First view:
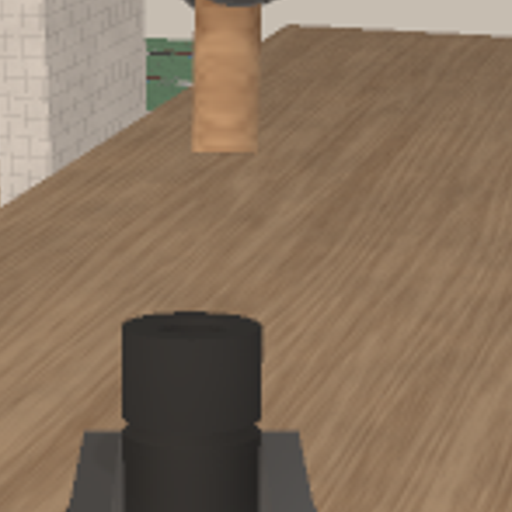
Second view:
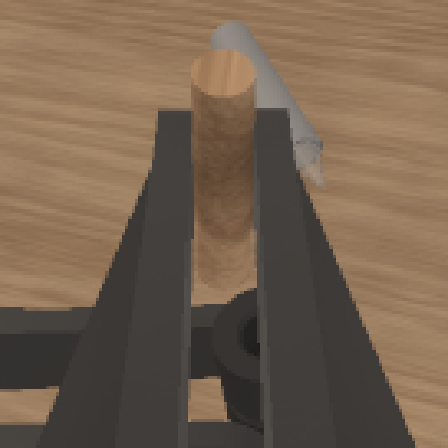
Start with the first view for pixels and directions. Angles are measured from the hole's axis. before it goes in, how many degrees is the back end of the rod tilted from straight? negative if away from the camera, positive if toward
-6°
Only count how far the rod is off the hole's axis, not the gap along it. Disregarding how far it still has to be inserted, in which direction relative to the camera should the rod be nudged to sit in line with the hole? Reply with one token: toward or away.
away
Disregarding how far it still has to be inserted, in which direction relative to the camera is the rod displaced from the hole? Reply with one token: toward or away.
toward
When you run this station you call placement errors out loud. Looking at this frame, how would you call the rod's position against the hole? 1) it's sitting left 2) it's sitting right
2
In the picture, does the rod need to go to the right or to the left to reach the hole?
It needs to go to the left.
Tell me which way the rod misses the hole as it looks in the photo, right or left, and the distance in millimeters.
Right, 3.7 millimeters
